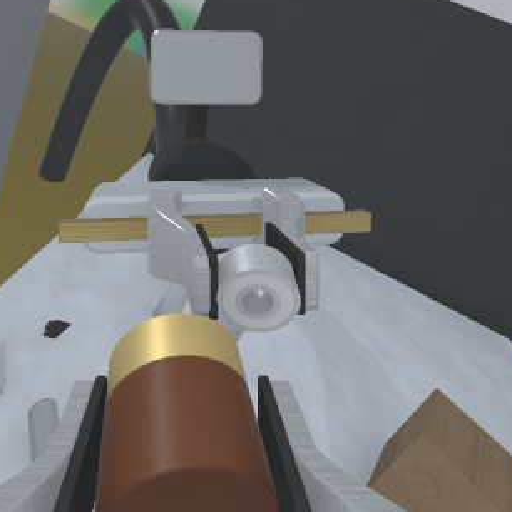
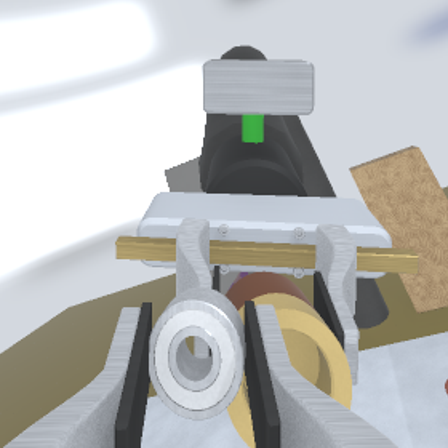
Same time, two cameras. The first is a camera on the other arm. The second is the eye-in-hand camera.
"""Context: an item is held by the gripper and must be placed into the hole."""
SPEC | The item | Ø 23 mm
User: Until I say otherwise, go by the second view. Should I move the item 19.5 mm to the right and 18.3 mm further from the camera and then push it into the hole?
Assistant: No. Tilt the item's rear end 9° to the right and 5° further from the camera, pivoting on its leading end. Then make that move, and guide it straight in.
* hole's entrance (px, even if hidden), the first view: [175, 364]
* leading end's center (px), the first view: [257, 302]
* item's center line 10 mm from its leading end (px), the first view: [254, 274]
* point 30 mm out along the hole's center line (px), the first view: [168, 280]
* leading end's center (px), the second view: [201, 338]
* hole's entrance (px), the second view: [287, 383]
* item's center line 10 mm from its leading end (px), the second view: [194, 357]
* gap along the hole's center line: 5.9 mm
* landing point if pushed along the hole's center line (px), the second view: [201, 326]
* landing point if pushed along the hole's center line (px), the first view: [264, 320]
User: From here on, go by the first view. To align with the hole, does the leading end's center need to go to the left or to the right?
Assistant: left
